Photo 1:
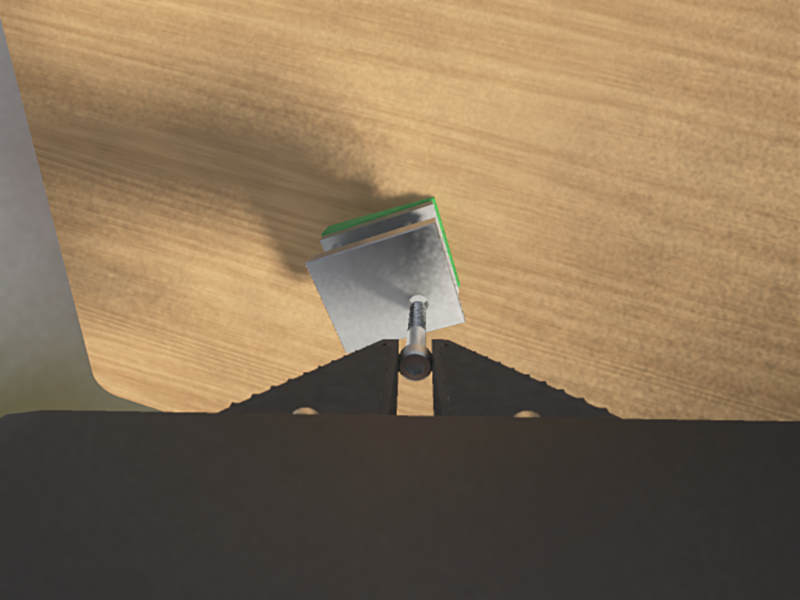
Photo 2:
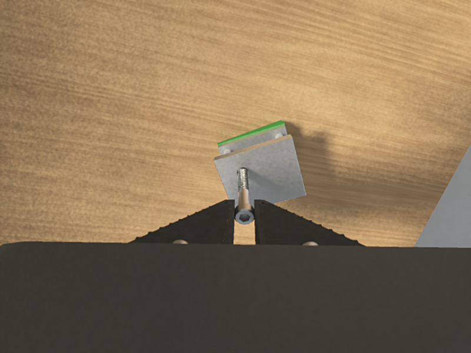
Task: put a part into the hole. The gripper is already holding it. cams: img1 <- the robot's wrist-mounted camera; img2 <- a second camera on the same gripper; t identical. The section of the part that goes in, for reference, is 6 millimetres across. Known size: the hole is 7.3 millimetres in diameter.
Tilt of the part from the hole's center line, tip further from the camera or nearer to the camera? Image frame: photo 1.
Further
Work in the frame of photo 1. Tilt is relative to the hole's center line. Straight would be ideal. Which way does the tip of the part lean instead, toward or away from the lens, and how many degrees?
Away from the lens, 5.2°
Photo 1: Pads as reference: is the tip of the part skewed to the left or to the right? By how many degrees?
Right, 1.4°
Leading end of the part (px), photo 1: (417, 308)
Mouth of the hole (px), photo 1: (418, 304)
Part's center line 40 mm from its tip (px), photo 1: (415, 365)
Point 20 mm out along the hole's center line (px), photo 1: (418, 333)
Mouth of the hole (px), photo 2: (242, 172)
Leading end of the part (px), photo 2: (243, 172)
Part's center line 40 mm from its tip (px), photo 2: (244, 216)
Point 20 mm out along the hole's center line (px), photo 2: (242, 188)
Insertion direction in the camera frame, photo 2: [0.04, -0.42, 0.91]
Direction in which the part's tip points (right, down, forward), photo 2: [0.02, -0.50, 0.87]
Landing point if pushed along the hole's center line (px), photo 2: (243, 171)
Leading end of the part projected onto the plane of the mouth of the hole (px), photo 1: (417, 305)
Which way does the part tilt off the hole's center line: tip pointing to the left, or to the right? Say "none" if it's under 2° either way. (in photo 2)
none
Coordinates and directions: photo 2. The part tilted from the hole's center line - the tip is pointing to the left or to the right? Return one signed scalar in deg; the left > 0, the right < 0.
1.5
